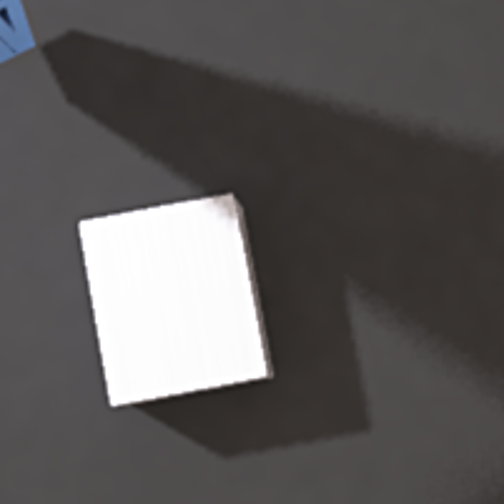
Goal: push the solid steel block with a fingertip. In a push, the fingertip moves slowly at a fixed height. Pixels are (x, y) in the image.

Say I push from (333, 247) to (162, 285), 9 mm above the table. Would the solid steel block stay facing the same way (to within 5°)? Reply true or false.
false
